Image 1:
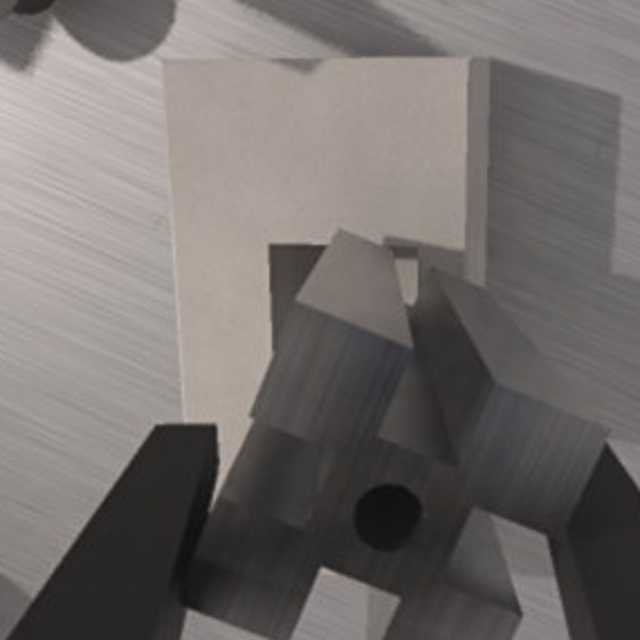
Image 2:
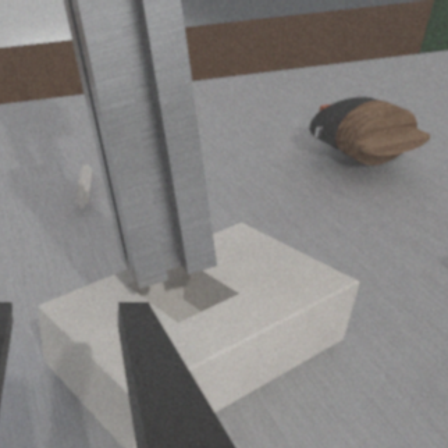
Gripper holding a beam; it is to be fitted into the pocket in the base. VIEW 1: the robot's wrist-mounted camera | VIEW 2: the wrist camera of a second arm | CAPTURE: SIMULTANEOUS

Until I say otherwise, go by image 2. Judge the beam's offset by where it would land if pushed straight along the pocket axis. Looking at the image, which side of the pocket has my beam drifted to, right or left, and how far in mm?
Left, 6.5 mm

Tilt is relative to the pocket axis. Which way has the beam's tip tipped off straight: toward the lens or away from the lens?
Toward the lens, by 5.6°.

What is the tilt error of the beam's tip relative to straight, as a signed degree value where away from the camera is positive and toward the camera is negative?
-5.6°

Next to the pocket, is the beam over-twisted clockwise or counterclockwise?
clockwise

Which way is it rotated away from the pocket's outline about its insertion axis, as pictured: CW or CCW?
CW

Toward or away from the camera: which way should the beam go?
Toward the camera

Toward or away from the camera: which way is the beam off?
Away from the camera

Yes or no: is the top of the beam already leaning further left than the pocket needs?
yes

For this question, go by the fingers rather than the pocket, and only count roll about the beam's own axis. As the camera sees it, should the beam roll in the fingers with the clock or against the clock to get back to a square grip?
against the clock
